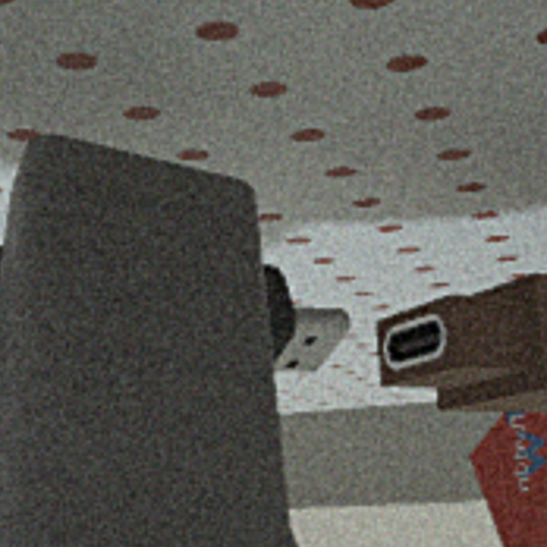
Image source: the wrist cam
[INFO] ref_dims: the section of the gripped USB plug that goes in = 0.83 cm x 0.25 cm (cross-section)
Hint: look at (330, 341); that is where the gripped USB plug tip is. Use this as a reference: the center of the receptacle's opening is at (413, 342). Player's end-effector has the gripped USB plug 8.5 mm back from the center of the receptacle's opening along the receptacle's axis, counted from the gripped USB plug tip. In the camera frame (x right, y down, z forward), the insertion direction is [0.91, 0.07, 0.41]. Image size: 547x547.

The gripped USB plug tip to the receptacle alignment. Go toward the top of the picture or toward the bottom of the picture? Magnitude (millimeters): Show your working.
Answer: Tip at (330, 341), receptacle at (413, 342)
Gap along the axis ≈ 8.5 mm
Pushed straight in, it lands at (409, 345)
Its miss has a component of 3.0 px toward the bottom of the picture
Scale that way ≈ 10.77 px/mm
Offset = 3.0 / 10.77 = 0.3 mm
Final answer: Up, 0.3 mm
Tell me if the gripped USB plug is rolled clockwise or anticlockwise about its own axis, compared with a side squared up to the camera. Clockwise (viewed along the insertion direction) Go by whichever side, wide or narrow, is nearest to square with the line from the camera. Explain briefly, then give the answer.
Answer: Across its tip, its midline runs from (326, 330) to (333, 353)
Square to the camera, that would run from (330, 327) to (329, 355)
So it's rolled about 35° anticlockwise
Final answer: Anticlockwise
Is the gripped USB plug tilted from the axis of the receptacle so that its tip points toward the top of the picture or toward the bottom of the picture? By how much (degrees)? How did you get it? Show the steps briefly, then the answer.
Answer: Tip at (330, 341)
10 mm back along its center line: (229, 337)
If it were straight, that would be at (229, 337)
The difference has a component of 0.4 px toward the bottom of the picture
At about 11.64 px/mm, that's 0.4 / 11.64 = 0.0 mm
Its rear end leans asin(0.0 / 10) = 0° that way
Final answer: 0°
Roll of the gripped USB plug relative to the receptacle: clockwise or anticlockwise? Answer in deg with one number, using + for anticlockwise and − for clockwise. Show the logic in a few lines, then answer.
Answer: Across its tip, its midline runs from (326, 330) to (333, 353)
Matched to the receptacle, that would run from (329, 328) to (331, 355)
So it's rolled about 24° anticlockwise
Final answer: 24
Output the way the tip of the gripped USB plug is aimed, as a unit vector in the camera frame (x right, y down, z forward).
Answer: [0.91, 0.07, 0.41]
